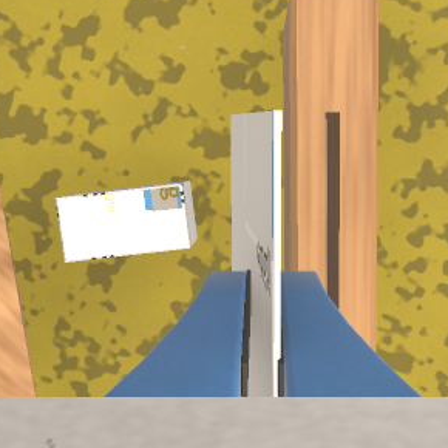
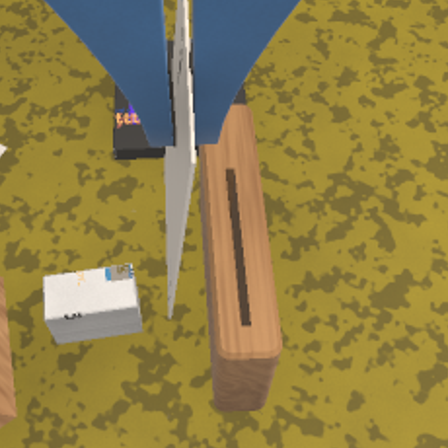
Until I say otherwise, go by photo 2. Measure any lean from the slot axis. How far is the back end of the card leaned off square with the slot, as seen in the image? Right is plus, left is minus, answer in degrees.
5°

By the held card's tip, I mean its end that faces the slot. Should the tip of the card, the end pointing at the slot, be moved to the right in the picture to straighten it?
Yes

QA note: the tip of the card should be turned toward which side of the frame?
Right

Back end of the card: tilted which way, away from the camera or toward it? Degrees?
Toward the camera, 2°

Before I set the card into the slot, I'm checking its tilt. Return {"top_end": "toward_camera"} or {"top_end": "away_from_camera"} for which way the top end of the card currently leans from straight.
{"top_end": "toward_camera"}

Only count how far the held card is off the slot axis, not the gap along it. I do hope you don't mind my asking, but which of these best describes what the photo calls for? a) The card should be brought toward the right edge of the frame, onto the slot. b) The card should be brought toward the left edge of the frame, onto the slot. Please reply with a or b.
a

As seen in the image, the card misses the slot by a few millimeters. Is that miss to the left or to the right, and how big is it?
To the left, 22 mm

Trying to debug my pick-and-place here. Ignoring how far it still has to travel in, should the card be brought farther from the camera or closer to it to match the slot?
Farther

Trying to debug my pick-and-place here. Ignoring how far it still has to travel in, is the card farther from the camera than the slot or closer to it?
Closer
